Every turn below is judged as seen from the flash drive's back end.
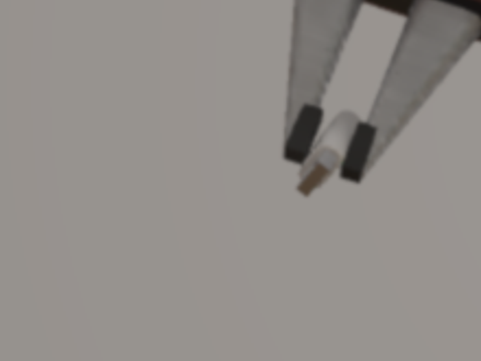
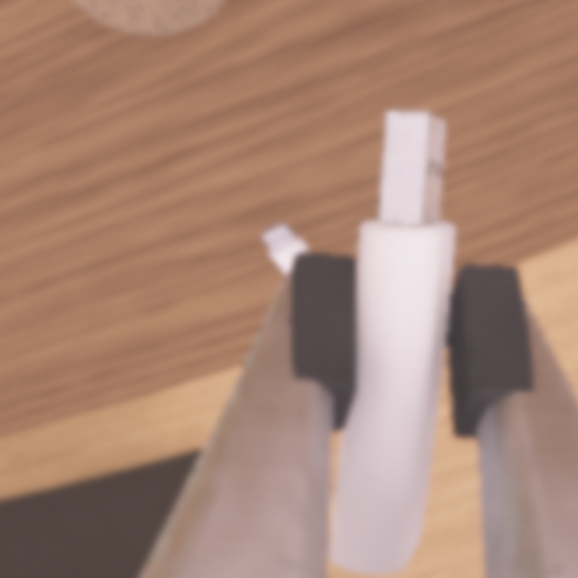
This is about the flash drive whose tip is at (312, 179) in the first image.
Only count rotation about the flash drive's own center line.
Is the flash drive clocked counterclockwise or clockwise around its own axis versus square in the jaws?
Counterclockwise
